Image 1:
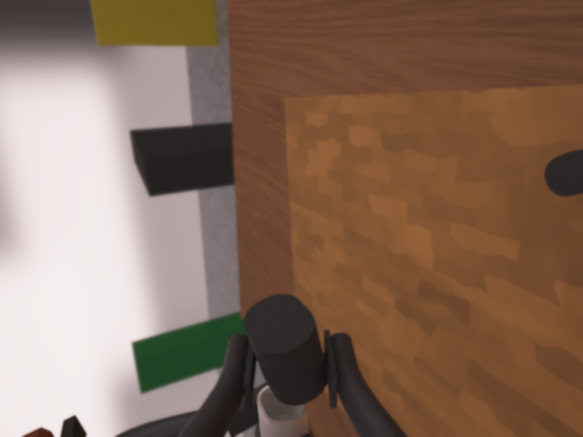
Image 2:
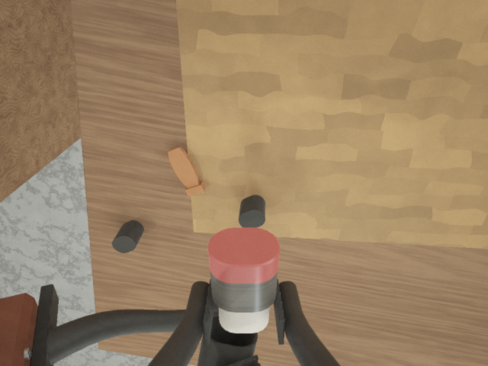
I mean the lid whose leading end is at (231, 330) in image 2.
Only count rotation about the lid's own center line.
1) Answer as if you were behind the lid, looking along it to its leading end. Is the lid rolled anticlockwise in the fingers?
yes
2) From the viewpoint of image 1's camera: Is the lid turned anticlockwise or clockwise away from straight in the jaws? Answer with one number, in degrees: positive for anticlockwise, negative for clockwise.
29
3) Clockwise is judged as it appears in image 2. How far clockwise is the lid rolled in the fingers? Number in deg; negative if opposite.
29
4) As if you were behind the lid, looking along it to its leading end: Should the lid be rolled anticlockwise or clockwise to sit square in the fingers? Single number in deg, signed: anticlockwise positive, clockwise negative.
-29
